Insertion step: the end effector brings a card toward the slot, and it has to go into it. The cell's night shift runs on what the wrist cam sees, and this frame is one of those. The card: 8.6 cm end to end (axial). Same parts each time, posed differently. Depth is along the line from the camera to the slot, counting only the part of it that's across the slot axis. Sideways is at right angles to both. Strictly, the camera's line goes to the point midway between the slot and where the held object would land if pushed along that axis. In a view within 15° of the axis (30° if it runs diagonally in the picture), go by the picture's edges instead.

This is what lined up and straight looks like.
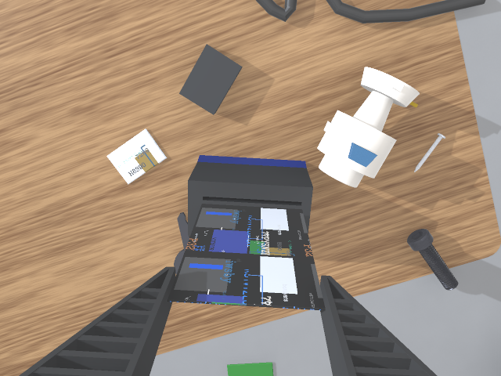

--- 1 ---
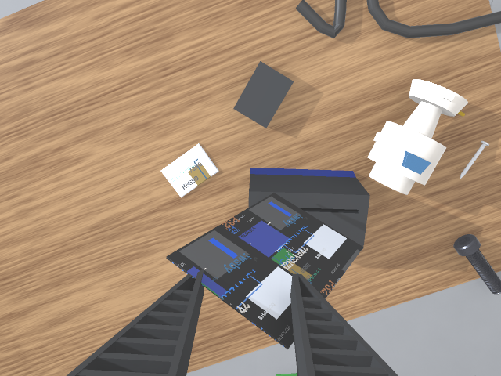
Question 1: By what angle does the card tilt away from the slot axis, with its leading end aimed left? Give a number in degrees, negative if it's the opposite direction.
-27

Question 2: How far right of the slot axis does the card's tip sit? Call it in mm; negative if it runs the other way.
+1.4

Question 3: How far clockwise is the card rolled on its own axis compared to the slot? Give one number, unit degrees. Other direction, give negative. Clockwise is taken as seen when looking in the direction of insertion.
+20

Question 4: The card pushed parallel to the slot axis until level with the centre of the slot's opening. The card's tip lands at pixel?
(311, 203)

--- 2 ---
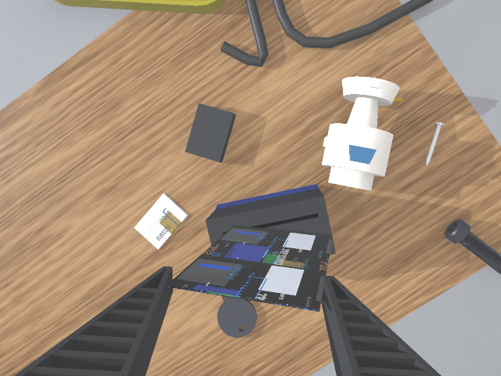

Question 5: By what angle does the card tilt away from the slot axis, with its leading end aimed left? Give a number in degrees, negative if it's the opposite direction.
-10

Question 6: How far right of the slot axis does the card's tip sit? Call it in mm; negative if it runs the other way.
+6.9

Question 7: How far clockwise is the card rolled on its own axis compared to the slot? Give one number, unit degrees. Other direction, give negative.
+16

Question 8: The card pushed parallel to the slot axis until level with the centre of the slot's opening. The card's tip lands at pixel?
(282, 227)

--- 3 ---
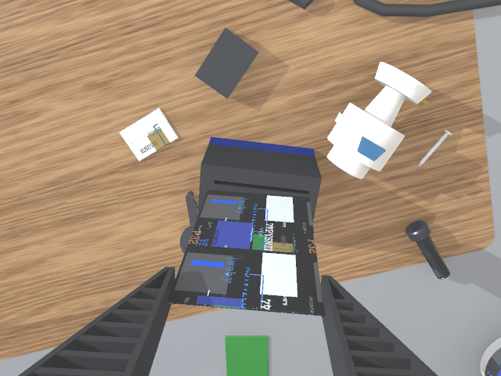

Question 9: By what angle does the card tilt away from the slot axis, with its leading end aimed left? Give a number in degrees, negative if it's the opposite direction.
-2

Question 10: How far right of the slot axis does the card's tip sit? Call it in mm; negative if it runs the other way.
-1.9

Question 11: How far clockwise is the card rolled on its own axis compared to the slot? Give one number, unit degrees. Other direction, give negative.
-3

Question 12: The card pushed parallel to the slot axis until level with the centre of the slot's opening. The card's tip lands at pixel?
(258, 179)

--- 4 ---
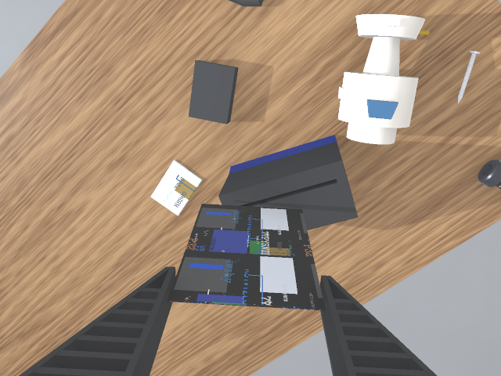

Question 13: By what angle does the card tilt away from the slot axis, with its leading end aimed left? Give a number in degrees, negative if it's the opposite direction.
+5

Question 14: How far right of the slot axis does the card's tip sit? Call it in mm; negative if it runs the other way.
-16.9

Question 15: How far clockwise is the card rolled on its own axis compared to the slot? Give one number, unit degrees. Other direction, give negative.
+22

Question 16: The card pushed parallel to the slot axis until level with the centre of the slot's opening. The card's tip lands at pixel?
(252, 203)

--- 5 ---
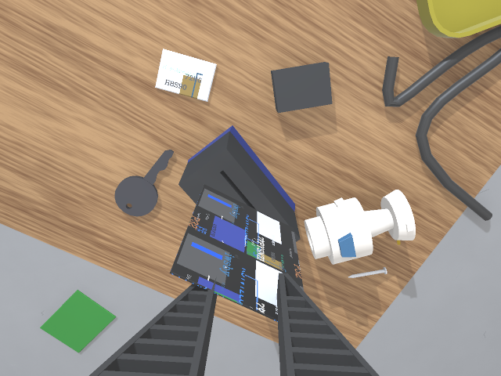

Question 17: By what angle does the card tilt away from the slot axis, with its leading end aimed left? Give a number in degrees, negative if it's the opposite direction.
-1

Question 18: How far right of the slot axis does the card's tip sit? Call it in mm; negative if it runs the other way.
-1.7

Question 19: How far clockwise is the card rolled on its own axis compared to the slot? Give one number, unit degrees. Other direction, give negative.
-25

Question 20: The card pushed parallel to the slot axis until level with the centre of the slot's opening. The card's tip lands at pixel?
(249, 200)

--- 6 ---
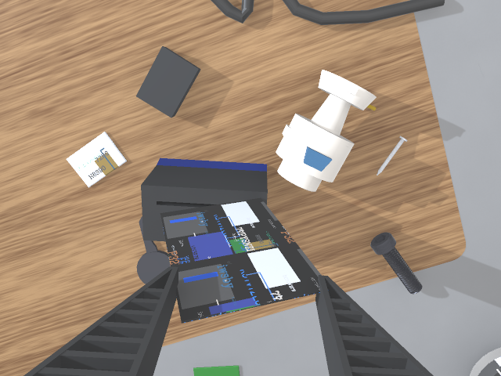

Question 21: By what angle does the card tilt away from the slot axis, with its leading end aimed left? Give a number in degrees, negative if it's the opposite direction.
+17

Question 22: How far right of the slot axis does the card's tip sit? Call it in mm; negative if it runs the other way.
+2.7

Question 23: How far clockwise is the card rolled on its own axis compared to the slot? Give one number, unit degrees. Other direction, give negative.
-5

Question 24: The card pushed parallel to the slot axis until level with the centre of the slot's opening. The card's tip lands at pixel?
(213, 200)

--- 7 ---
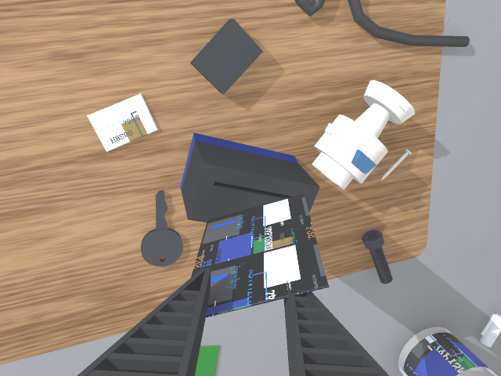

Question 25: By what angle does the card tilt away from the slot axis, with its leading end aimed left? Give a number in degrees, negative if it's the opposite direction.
-11

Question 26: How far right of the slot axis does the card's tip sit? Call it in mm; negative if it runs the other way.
-7.1

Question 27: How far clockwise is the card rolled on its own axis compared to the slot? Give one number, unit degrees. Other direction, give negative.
-35

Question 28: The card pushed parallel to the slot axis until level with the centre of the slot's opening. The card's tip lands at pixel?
(251, 201)
